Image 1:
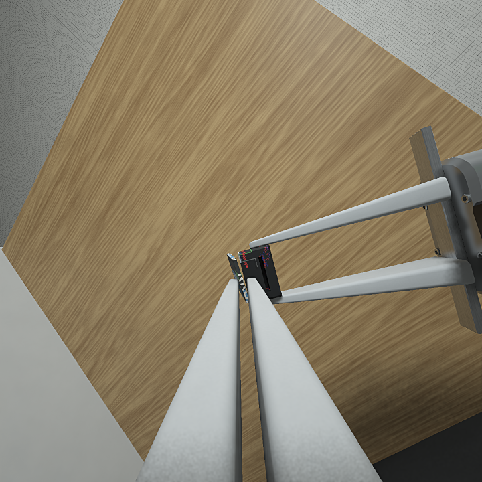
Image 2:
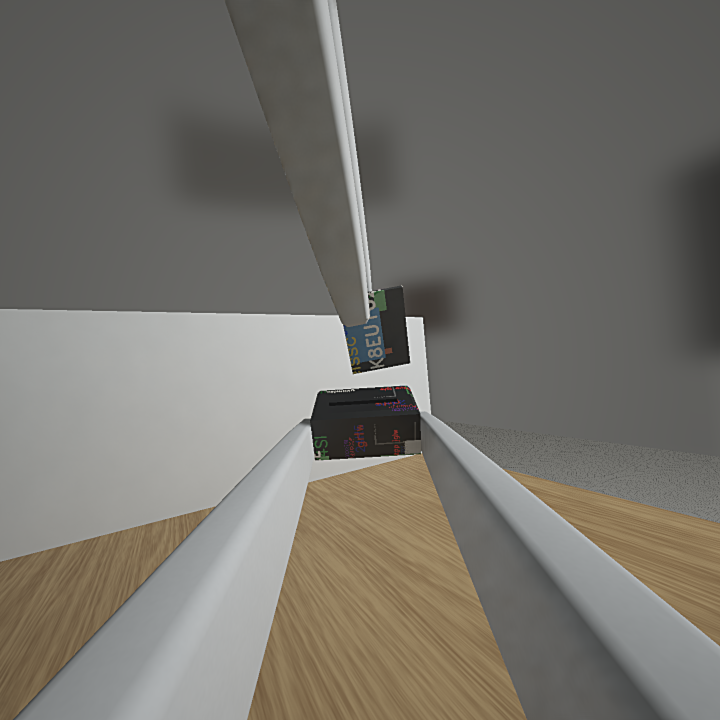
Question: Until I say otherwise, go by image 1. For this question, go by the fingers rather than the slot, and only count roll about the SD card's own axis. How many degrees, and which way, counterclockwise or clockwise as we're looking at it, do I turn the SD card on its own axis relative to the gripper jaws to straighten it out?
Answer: 14 degrees clockwise
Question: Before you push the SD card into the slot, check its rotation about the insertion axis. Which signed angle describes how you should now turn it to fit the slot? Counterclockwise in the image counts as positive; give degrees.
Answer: -4°
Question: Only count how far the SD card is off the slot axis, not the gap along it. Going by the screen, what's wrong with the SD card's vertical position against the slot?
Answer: It's high
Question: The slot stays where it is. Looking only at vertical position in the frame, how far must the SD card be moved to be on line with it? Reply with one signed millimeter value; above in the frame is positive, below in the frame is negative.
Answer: -3.2 mm
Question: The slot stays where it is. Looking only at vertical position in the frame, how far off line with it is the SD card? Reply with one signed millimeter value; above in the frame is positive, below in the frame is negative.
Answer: +3.2 mm
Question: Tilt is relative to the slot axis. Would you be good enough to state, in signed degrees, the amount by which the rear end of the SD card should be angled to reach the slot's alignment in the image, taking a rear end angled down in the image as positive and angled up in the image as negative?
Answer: -4°
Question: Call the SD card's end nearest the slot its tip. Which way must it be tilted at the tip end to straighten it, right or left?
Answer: right
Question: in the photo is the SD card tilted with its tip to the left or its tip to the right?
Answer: left
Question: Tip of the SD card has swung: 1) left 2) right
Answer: 1
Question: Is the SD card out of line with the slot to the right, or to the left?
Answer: left
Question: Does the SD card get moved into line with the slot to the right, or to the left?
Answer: right
